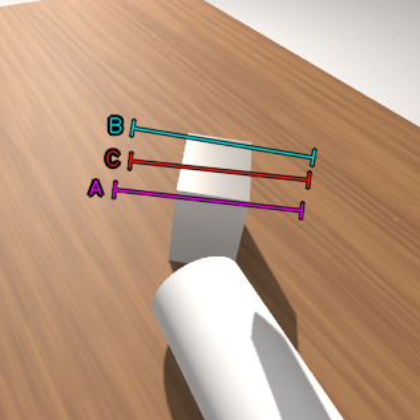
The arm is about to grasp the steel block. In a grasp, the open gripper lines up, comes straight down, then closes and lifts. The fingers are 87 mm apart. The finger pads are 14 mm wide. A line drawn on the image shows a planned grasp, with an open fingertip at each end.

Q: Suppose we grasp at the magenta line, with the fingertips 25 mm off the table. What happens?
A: It's held firmly, and lifts cleanly.
